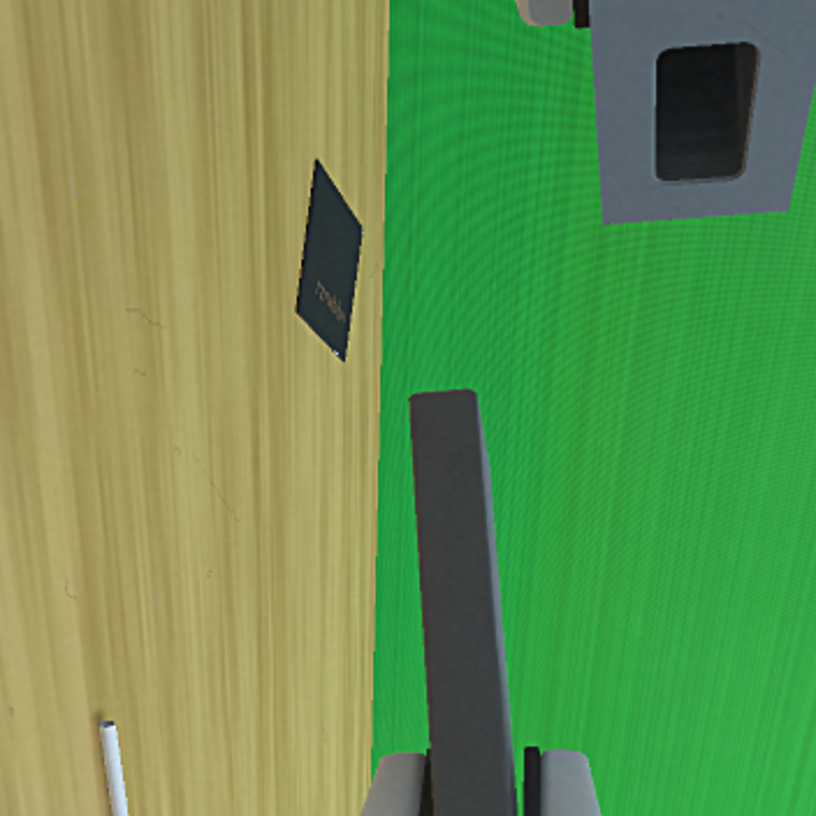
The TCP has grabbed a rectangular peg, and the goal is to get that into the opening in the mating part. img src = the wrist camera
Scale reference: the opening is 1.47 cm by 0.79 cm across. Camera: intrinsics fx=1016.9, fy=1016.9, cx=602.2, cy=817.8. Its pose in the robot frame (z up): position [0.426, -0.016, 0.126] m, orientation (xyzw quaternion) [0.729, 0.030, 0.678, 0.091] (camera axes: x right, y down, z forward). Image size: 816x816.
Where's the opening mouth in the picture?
(702, 120)

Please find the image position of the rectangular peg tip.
(450, 427)

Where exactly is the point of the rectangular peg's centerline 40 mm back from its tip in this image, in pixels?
(477, 788)

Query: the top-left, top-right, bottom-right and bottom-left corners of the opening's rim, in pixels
(656, 51), (759, 43), (741, 178), (654, 184)

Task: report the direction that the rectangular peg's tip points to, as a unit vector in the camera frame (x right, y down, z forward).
[-0.10, -0.96, 0.25]

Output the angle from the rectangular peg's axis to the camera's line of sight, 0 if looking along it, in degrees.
54 degrees

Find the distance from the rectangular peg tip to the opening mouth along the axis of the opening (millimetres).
14.3 mm

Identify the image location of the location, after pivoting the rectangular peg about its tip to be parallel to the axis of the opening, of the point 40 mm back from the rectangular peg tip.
(465, 803)

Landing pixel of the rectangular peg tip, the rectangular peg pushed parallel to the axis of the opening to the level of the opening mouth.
(445, 298)

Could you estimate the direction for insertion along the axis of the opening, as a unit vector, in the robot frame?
[0.15, 0.96, -0.23]

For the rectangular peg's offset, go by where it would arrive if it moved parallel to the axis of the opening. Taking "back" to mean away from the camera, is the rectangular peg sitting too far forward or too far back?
too far back

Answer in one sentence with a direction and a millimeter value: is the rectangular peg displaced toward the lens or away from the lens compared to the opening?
It is displaced 23.7 mm away from the lens.

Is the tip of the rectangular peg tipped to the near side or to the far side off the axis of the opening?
Far side

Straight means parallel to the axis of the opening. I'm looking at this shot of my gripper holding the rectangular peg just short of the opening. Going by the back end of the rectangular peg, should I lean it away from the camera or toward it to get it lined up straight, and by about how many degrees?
Away from the camera, 10°

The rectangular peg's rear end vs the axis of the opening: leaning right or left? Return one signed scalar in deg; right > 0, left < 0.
3

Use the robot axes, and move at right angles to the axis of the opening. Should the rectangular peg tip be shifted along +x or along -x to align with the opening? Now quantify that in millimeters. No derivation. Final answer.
-x, 20.9 mm

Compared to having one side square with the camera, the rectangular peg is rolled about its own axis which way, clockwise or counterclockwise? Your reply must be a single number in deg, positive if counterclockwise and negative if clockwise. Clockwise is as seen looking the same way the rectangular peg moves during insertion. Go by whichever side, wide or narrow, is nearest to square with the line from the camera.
5

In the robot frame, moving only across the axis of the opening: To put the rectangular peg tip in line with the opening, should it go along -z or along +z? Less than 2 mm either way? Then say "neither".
+z

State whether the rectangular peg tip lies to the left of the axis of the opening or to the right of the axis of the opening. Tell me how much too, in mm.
Left, 25.0 mm
